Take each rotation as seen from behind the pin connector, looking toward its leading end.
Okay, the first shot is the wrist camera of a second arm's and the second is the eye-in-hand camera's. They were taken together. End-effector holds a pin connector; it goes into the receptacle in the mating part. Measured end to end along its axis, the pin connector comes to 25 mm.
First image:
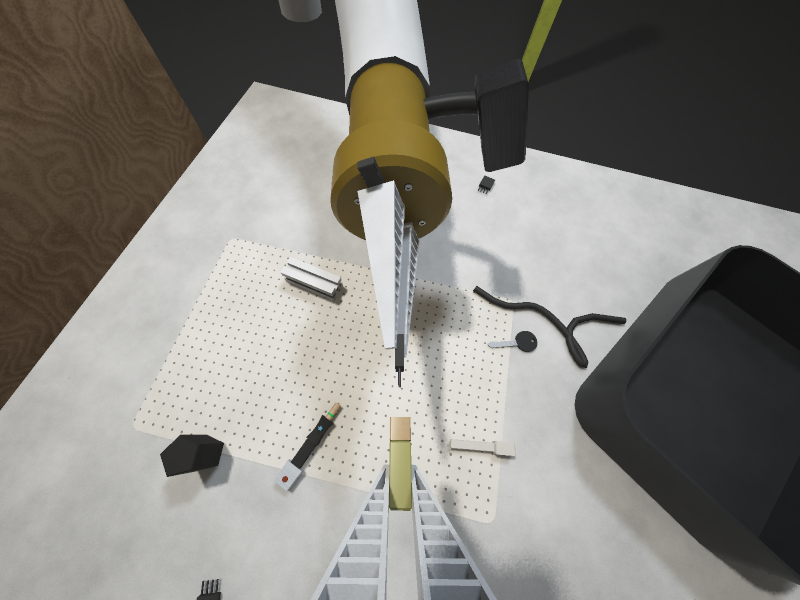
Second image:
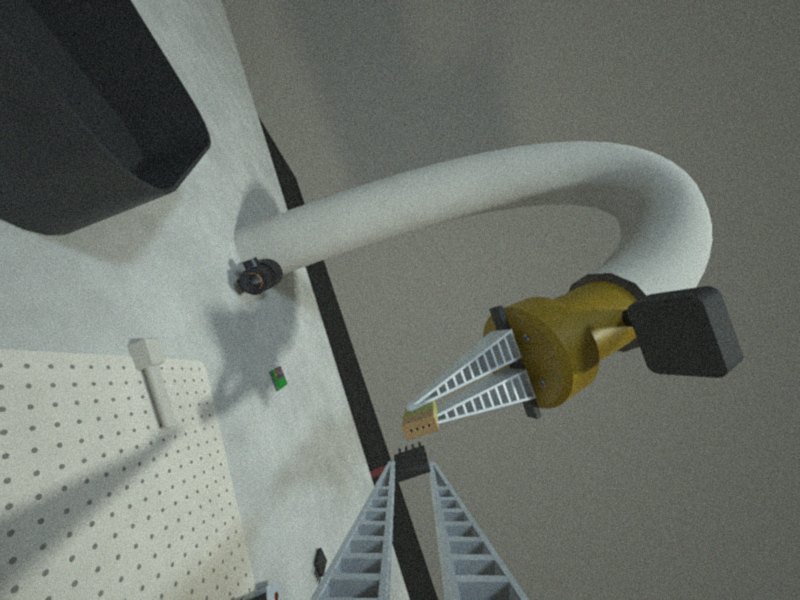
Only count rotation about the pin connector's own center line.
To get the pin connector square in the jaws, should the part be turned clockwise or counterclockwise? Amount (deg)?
Clockwise, 17°
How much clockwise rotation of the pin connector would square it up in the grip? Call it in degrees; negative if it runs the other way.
+17
